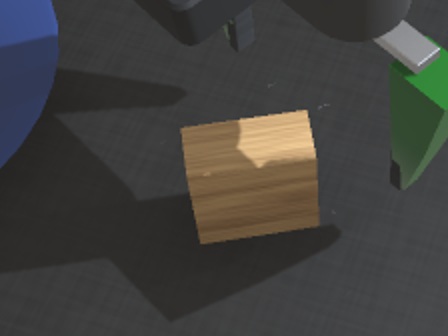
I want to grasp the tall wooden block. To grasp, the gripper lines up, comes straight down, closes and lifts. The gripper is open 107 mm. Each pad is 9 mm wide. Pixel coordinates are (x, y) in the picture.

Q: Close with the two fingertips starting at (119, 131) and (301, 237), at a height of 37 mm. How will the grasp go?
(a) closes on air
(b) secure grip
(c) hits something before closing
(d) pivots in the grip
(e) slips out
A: e
